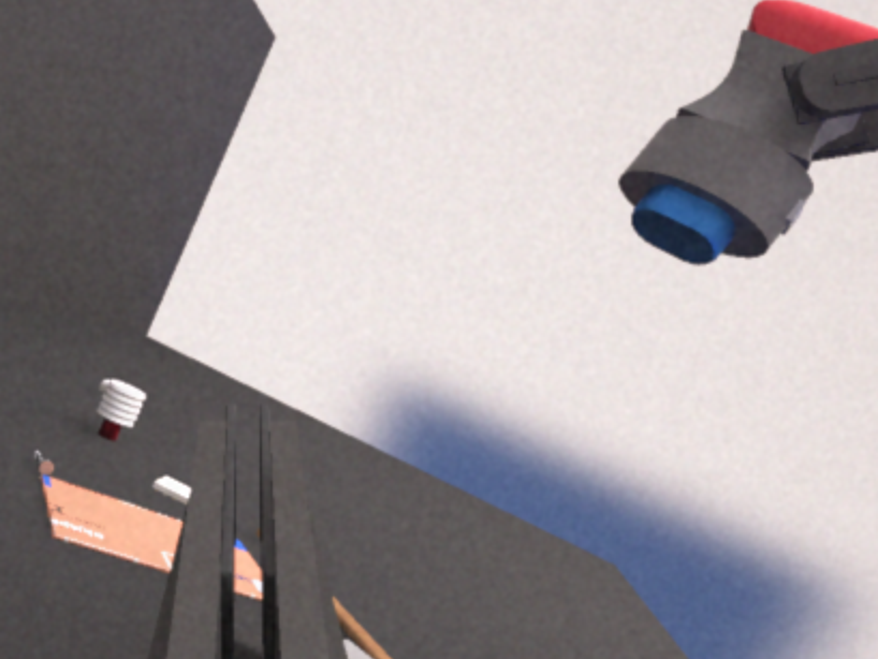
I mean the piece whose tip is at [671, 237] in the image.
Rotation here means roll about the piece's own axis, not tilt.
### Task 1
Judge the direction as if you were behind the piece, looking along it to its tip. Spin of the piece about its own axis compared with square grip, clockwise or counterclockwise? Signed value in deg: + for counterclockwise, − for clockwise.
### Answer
-23
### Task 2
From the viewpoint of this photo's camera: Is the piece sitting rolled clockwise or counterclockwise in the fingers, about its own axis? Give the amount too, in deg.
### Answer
23° counterclockwise
